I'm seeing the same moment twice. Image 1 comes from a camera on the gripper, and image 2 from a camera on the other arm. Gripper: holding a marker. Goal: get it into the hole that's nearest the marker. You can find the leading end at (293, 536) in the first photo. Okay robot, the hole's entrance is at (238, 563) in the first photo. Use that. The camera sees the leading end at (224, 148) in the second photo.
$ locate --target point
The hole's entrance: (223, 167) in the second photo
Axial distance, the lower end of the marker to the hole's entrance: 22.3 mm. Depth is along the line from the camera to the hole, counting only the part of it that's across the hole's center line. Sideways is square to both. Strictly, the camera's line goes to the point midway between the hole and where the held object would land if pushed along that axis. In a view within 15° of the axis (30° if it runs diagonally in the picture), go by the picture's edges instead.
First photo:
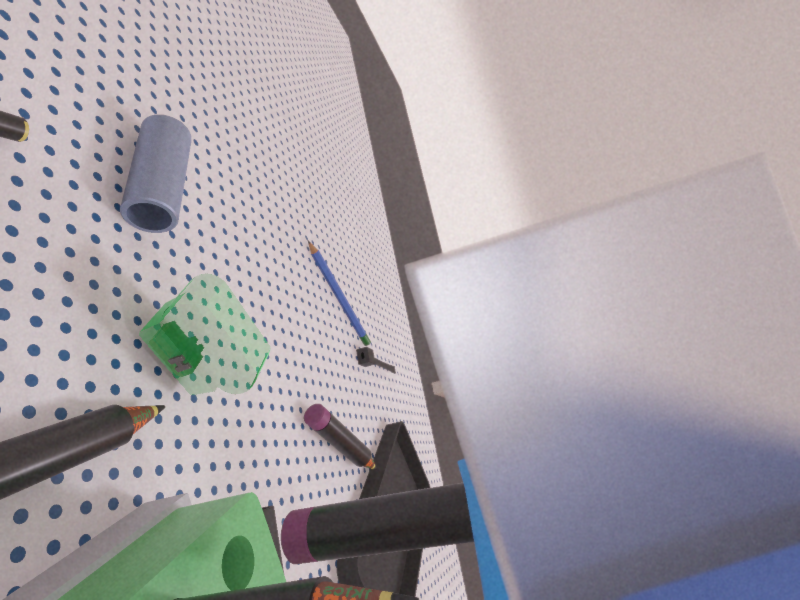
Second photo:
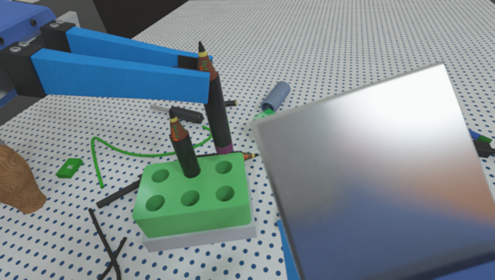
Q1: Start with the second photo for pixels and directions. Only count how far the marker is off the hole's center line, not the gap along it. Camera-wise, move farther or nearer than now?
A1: Nearer
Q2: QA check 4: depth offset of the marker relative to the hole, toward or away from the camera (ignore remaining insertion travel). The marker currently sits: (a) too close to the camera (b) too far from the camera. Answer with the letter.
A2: b
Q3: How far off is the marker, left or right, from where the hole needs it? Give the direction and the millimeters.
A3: 4.6 mm right
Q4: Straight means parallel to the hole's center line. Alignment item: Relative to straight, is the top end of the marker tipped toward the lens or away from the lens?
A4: The top end is tipped 2° toward the lens.
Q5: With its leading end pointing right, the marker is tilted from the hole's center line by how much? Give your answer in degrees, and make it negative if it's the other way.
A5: 1
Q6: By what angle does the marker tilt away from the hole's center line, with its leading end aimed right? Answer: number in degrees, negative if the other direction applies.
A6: 1
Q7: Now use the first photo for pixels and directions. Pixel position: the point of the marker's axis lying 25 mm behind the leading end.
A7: (355, 527)
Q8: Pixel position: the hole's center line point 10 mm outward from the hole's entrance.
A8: (261, 559)
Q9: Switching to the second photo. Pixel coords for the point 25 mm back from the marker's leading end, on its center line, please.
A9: (220, 130)
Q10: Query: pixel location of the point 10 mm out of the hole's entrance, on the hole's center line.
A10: (222, 160)
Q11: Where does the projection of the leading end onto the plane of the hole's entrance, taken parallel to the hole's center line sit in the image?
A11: (227, 163)
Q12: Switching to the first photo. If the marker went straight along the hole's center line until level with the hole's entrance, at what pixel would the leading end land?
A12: (242, 546)
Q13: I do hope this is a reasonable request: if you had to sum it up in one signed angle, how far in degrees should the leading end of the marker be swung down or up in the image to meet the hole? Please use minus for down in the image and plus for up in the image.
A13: -2°
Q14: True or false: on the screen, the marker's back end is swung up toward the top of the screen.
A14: False
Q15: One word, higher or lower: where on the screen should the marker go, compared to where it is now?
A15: lower
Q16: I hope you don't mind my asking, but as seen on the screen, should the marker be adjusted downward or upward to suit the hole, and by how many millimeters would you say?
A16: Downward, 5.3 mm
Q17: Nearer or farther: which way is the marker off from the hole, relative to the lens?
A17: Farther
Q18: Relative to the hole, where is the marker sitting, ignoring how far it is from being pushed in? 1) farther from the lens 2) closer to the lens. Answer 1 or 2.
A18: 1
